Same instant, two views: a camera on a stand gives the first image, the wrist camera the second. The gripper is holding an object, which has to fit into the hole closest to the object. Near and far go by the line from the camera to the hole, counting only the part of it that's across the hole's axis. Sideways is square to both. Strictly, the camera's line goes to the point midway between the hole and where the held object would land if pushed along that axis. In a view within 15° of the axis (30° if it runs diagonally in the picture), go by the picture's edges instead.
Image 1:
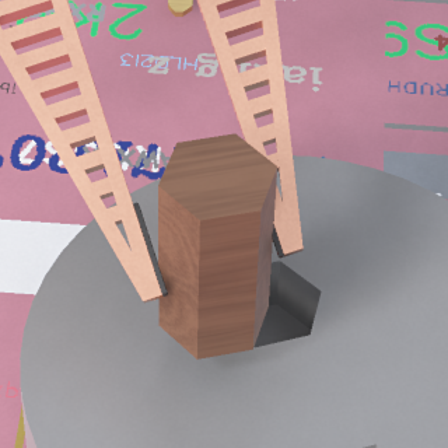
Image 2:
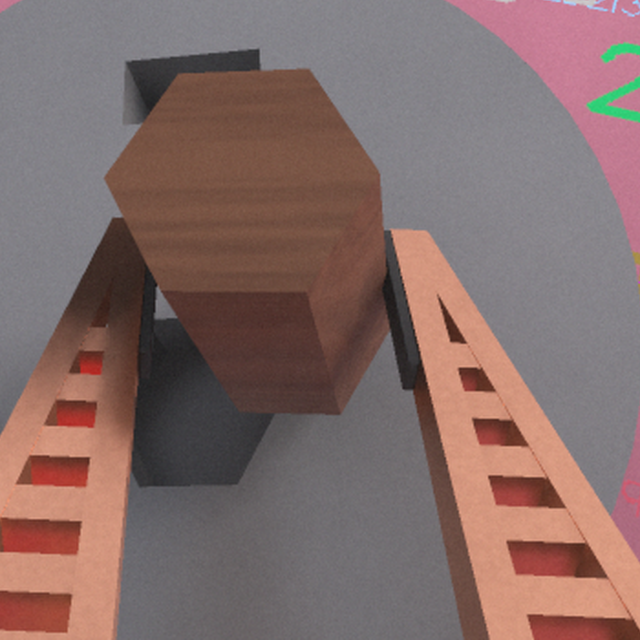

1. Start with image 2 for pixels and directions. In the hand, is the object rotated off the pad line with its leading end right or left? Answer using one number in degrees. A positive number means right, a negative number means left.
12
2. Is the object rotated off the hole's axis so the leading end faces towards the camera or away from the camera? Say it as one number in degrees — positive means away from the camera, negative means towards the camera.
0
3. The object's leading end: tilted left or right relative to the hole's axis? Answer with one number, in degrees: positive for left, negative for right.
0
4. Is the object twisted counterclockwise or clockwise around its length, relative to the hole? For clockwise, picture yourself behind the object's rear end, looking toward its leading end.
Clockwise
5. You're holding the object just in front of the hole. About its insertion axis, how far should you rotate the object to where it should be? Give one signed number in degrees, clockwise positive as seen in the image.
-3°
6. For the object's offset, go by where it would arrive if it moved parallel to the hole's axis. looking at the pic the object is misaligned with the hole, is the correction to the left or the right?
to the left
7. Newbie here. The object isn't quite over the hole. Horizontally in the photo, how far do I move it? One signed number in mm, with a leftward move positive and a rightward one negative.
+16.5 mm
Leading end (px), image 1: (213, 315)
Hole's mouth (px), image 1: (267, 303)
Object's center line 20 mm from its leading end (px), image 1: (215, 259)
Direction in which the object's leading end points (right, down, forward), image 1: [-0.02, 0.69, 0.72]
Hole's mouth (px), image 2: (188, 398)
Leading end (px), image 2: (291, 327)
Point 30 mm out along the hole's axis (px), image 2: (138, 335)
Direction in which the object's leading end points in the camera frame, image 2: [0.19, 0.47, 0.86]
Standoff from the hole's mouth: 8.7 mm
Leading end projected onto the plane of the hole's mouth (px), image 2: (297, 346)
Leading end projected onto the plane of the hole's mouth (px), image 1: (213, 339)
